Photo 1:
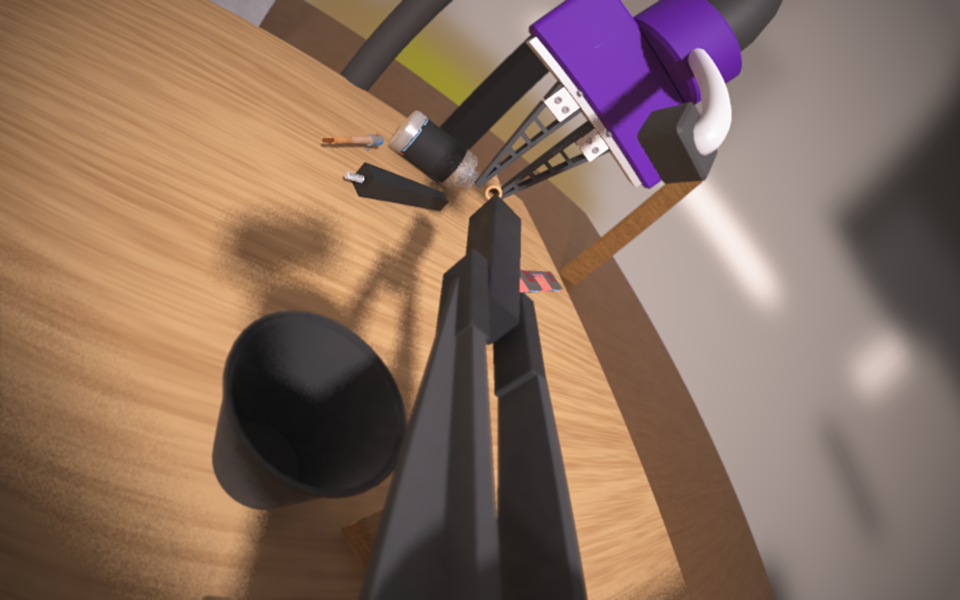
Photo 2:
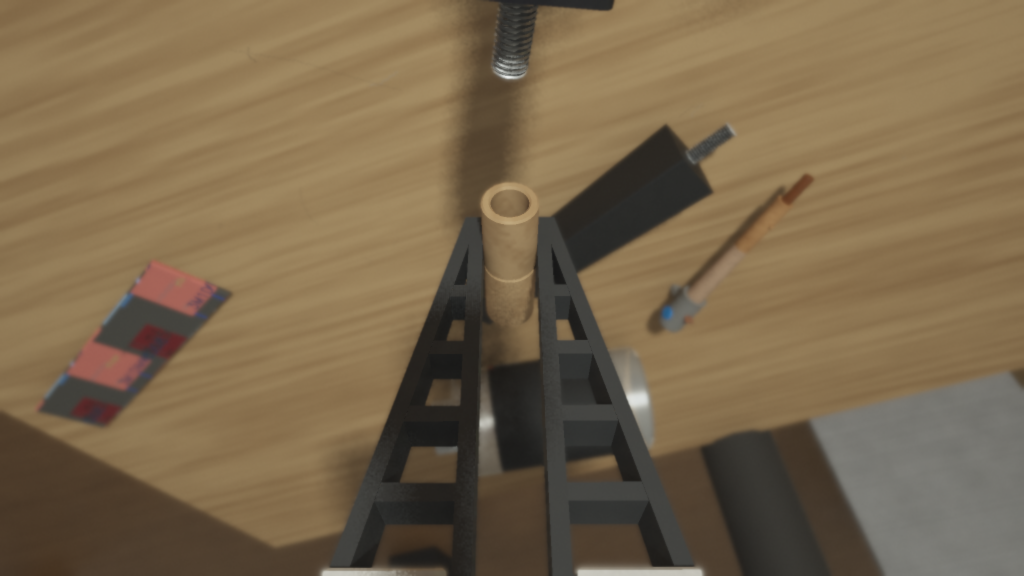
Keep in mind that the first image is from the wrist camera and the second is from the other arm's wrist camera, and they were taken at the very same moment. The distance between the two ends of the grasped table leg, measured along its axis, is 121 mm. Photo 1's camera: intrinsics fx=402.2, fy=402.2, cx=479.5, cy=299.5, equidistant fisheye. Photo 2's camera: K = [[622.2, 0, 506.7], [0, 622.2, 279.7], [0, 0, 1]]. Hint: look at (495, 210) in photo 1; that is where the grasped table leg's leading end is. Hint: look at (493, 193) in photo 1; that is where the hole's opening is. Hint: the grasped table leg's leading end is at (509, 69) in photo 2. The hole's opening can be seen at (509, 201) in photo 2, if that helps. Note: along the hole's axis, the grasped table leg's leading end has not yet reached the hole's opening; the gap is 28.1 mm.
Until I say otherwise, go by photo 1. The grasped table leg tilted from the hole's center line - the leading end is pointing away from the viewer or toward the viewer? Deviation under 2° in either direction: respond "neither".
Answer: Away

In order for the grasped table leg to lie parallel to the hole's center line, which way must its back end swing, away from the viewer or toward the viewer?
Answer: Away

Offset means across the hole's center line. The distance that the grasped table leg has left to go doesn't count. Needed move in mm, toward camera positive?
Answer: 0.8 mm

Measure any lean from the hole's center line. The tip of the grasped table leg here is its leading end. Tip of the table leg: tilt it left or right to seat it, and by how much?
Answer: Left by 5°

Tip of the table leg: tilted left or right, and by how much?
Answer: Right by 5°

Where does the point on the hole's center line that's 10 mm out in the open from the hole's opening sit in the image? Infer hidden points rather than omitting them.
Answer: (494, 198)

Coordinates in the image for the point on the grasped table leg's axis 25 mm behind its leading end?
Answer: (494, 224)

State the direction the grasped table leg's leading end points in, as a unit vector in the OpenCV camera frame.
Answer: [0.05, -0.50, 0.87]

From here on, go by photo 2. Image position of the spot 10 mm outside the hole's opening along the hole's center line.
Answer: (509, 162)

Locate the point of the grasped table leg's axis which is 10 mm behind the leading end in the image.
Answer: (517, 8)

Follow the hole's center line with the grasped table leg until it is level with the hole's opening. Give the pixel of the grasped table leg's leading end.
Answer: (509, 196)

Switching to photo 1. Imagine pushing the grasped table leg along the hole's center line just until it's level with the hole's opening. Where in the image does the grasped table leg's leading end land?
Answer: (492, 195)
